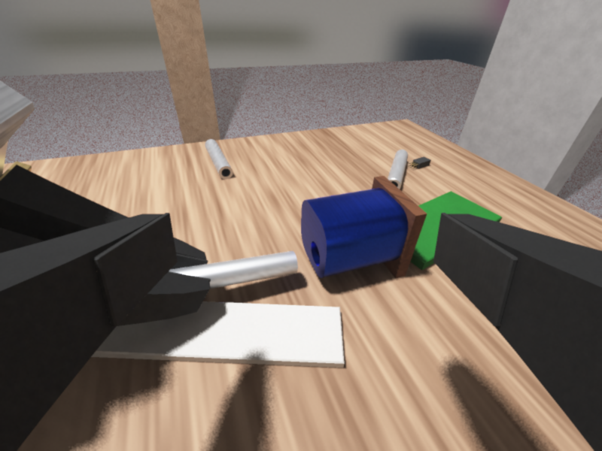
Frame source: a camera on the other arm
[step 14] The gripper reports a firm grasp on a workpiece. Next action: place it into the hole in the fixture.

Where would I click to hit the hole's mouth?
[315, 253]

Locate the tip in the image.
[294, 262]

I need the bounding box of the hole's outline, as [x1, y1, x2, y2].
[310, 241, 319, 265]

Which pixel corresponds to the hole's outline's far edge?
[311, 254]

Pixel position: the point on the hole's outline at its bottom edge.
[318, 265]

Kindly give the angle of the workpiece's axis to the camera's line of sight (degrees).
74°

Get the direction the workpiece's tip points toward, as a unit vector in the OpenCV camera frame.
[0.94, -0.12, 0.33]

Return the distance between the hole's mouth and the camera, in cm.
15.6 cm

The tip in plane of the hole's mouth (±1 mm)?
No

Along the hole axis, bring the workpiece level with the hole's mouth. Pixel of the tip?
[313, 257]

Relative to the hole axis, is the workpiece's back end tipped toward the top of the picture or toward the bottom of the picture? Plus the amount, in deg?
Up, 3°

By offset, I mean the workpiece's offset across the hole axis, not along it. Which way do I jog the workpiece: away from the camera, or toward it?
toward

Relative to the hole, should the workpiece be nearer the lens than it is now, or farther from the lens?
Nearer

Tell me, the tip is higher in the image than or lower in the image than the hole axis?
Lower
